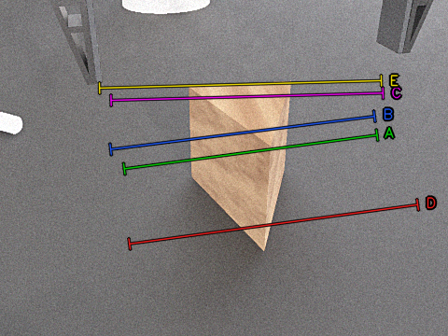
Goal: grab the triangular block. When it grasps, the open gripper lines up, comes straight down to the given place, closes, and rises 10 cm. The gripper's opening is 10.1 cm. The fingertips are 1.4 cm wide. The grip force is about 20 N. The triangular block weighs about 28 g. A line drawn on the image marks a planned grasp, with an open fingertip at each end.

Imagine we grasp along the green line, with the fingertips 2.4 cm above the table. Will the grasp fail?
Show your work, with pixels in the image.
Open fingertips: (124, 168) and (377, 135)
Way in: clear.
The fingers overlap it by 1.9 cm from their tips.
Width at the pads: 2.8 cm
Once gripped, the pads press on it about 20° from head-on.
Weight: about 28 g
Center of mass: (247, 150), 0.5 cm horizontally from the middle of where it's gripped
The pads can hold that.
Answer: No
